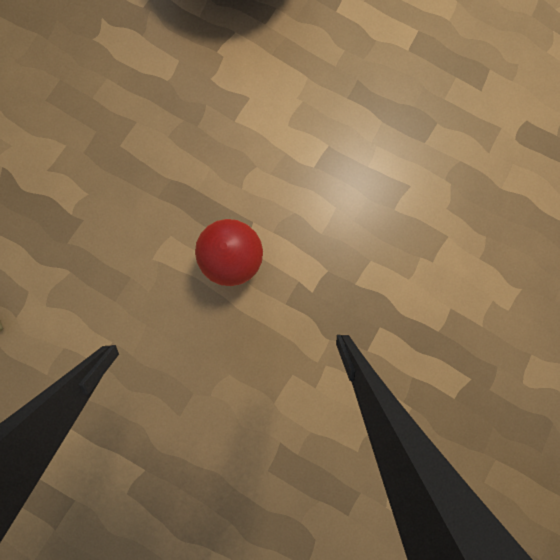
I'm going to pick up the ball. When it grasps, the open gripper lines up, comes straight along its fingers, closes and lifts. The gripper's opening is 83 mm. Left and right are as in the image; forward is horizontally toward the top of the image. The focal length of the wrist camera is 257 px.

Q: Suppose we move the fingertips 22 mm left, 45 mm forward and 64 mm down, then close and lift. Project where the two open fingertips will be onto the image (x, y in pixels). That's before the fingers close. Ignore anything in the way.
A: [147, 258] and [276, 254]

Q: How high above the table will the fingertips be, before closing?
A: 22 mm

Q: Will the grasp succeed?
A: Yes.
